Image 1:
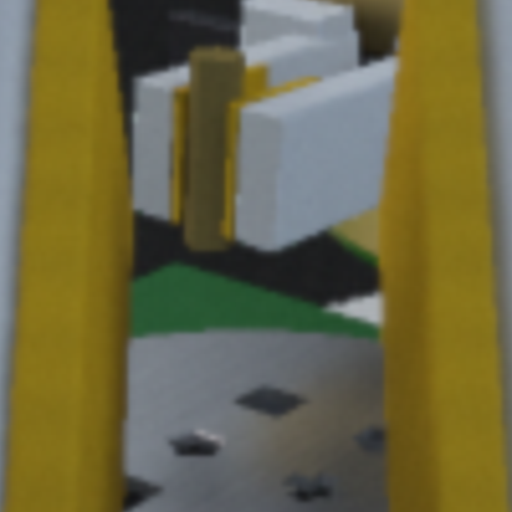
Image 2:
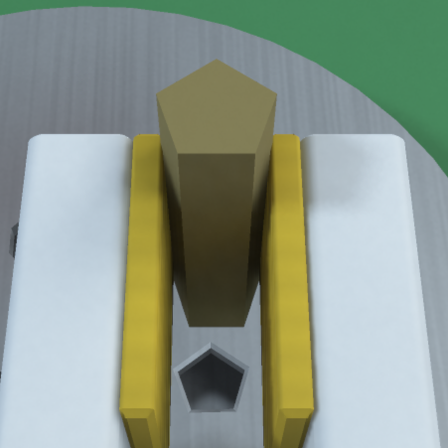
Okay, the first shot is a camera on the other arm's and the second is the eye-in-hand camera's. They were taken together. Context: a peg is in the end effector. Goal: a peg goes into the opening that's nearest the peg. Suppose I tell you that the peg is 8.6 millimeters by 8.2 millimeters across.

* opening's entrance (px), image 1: [195, 443]
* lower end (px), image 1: [210, 243]
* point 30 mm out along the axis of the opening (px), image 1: [201, 272]
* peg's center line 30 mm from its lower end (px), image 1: [217, 63]
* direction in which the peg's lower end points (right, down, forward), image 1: [-0.04, 0.96, 0.28]
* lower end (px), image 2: [216, 293]
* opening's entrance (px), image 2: [211, 380]
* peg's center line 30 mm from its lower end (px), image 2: [216, 121]
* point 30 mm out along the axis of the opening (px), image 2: [210, 285]
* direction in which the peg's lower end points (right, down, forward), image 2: [0.00, 0.49, 0.87]
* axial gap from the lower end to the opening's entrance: 34.1 mm
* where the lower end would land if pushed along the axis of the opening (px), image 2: [216, 399]
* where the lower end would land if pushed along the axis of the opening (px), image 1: [202, 437]
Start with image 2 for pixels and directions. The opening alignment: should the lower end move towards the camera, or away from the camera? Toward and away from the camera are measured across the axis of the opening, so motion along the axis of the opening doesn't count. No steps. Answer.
away
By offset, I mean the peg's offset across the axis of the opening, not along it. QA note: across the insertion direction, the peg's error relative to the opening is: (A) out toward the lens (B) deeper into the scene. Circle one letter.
A
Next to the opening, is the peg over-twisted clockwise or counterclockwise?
clockwise
